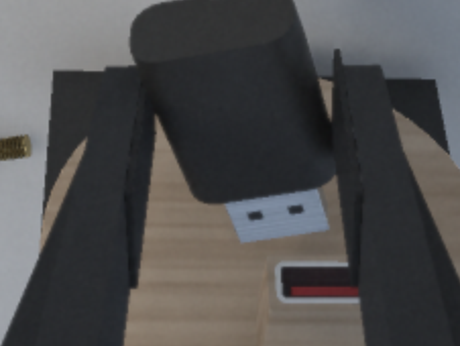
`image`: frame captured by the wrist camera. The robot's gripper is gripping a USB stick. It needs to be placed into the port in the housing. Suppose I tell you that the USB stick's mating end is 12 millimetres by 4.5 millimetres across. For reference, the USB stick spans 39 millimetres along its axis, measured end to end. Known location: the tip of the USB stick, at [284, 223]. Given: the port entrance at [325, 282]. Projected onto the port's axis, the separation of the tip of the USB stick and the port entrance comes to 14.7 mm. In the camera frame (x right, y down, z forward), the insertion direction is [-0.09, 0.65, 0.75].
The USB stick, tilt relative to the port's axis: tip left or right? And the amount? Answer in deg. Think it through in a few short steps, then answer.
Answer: Tip at [284, 223]
30 mm back along its center line: [229, 74]
If it were straight, that would be at [314, 75]
The difference has a component of 82.3 px left
At about 8.8 px/mm, that's 82.3 / 8.8 = 9.4 mm
Its tail end leans asin(9.4 / 30) = 18° that way, so its tip points right
Answer: 18 degrees right

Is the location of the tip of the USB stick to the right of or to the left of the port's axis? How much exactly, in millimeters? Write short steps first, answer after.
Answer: Tip at [284, 223], port at [325, 282]
Gap along the axis ≈ 14.7 mm
Pushed straight in, it lands at [272, 281]
Its miss has a component of 52.2 px left
Scale that way ≈ 7.11 px/mm
Offset = 52.2 / 7.11 = 7.3 mm
Answer: 7.3 mm left

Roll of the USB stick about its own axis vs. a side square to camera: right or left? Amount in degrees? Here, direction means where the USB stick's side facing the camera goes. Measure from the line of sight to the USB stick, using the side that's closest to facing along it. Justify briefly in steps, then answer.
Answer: Across its tip, its midline runs from [239, 230] to [328, 216]
Square to the camera, that would run from [241, 239] to [326, 207]
So it's rolled about 14° left
Answer: 14 degrees left

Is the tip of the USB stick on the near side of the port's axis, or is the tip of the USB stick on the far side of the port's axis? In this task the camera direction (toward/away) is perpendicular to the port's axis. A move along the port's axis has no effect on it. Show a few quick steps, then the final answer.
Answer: Tip at [284, 223], port at [325, 282]
Gap along the axis ≈ 14.7 mm
Pushed straight in, it lands at [272, 281]
Its miss has a component of 12.1 px to the near side
Scale that way ≈ 6.08 px/mm
Offset = 12.1 / 6.08 = 2.0 mm
Answer: Near side

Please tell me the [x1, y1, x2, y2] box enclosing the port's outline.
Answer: [280, 266, 371, 298]

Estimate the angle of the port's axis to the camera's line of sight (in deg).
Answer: 32

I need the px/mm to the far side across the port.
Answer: 6.0

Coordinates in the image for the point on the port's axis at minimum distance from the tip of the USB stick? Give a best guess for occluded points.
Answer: [341, 224]
